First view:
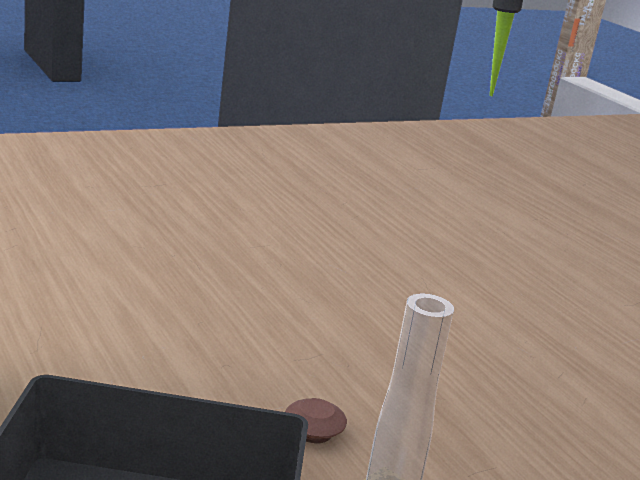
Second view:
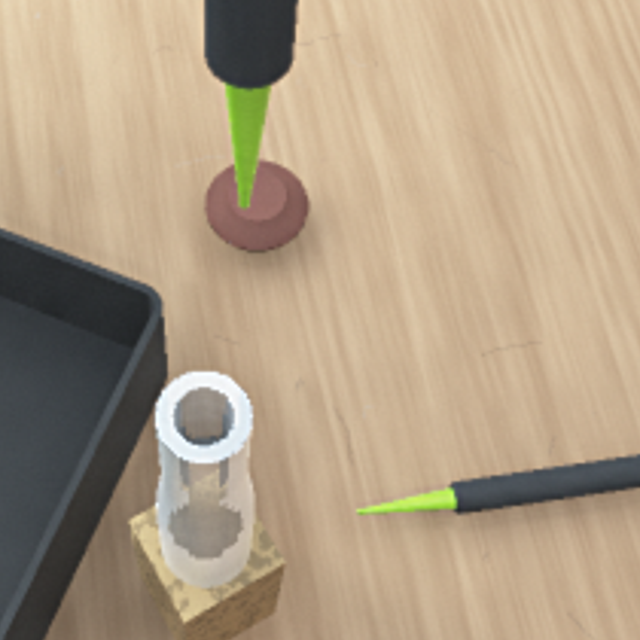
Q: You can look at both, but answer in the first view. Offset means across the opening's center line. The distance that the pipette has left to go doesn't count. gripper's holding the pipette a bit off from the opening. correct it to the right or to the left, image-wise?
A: to the left
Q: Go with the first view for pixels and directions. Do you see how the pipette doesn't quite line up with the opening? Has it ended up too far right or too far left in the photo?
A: It's ended up too far right.
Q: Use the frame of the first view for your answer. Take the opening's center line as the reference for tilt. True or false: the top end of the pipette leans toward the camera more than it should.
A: False
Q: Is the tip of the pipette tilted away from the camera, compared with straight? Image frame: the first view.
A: No
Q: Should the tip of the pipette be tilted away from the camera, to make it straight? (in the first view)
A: Yes
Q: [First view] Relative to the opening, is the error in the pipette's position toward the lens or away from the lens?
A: Away from the lens
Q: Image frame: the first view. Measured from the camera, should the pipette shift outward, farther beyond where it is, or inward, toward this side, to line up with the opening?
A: Inward
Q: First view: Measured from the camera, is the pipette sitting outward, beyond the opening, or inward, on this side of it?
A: Outward
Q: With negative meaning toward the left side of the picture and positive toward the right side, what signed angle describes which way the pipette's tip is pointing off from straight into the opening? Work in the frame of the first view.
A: +2°
